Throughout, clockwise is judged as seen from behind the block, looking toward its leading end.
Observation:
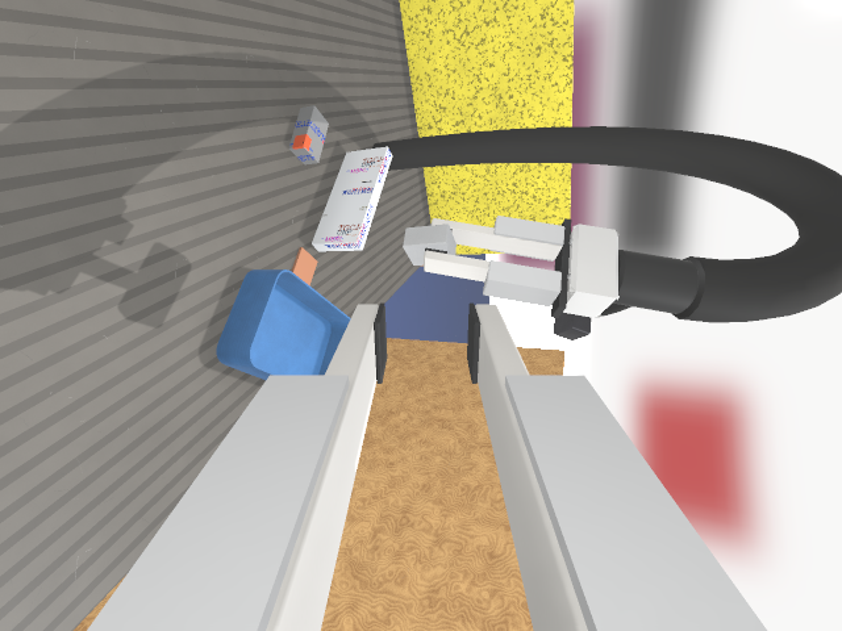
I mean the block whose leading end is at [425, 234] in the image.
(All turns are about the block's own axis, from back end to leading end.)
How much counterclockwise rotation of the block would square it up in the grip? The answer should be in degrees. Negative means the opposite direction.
5
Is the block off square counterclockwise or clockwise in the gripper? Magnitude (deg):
Clockwise, 5°
